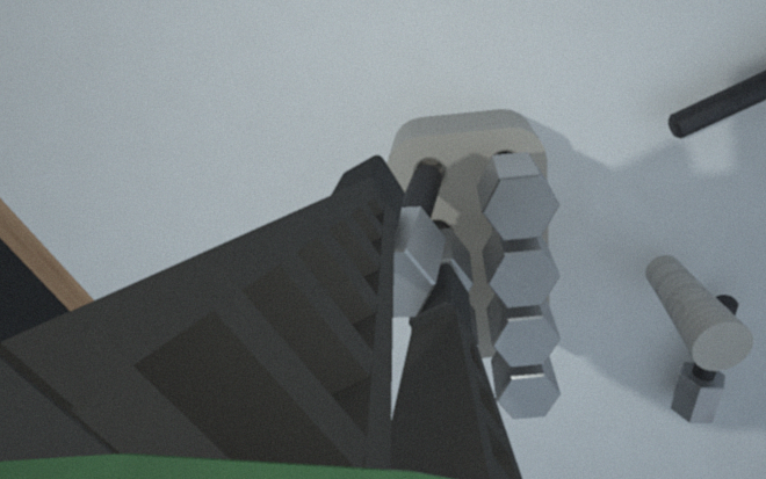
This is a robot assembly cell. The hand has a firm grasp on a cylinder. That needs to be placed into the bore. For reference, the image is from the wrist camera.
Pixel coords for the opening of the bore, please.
x=430, y=173
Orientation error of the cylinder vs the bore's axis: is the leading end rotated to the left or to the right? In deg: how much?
7° right
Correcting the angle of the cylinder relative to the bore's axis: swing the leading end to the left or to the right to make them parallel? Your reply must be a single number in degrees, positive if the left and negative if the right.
7
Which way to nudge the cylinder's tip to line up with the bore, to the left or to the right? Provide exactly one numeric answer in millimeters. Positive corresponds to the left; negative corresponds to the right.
-0.6
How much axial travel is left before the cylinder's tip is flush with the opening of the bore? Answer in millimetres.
4.0 mm
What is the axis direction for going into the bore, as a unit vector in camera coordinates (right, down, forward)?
[-0.02, -0.45, 0.89]
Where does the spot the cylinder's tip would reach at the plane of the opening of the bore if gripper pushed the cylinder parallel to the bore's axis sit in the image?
x=428, y=172
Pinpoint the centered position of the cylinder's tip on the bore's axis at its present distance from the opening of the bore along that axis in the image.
x=429, y=178
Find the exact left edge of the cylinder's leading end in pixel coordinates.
x=417, y=175
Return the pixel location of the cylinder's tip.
x=428, y=176
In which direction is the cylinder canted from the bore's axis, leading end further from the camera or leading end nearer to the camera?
Nearer
